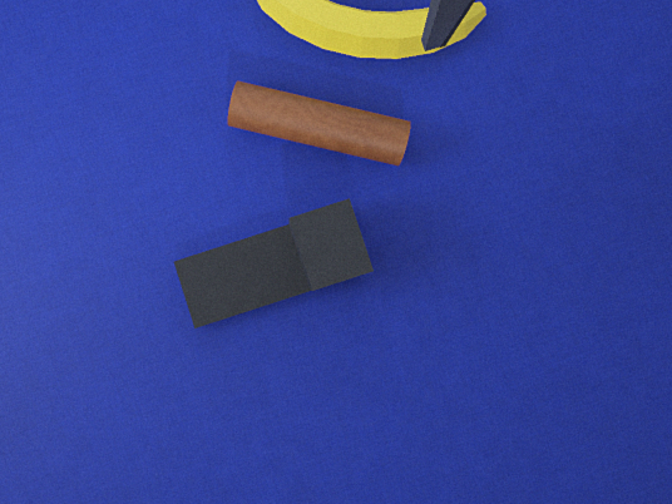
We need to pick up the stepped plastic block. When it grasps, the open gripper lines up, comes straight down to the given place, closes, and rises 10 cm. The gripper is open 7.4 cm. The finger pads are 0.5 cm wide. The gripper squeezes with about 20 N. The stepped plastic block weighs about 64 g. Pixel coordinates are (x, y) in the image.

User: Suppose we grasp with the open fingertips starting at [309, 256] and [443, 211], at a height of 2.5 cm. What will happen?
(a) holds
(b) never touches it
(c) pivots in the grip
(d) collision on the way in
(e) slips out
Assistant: d
